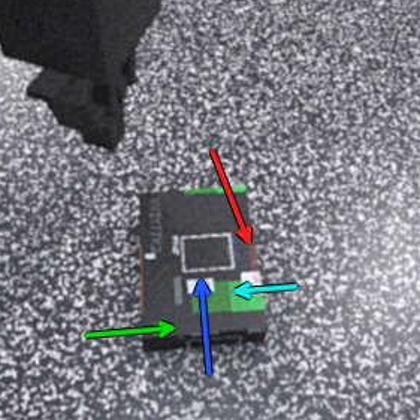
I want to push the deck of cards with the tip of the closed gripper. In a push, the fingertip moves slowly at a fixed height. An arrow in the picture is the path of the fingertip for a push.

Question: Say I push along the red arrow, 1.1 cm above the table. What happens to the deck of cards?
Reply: It slides, and turns clockwise by about 35° (seen from above).
